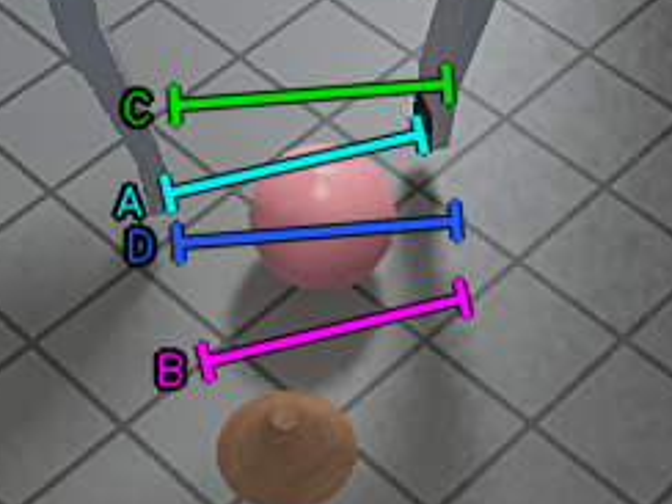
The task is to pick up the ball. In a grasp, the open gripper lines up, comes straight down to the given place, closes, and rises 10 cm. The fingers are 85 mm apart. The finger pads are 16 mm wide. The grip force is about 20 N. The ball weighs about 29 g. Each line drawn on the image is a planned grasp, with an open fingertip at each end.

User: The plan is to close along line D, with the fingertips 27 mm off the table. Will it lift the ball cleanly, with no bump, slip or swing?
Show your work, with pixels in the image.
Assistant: Open fingertips: (177, 243) and (456, 221)
Way in: clear.
The fingers overlap it by 19 mm from their tips.
Width at the pads: 43 mm
Once gripped, the pads press on it about 10° from head-on.
Weight: about 29 g
Center of mass: (322, 217), 9 mm horizontally from the middle of where it's gripped
The pads can hold that.
Answer: Yes
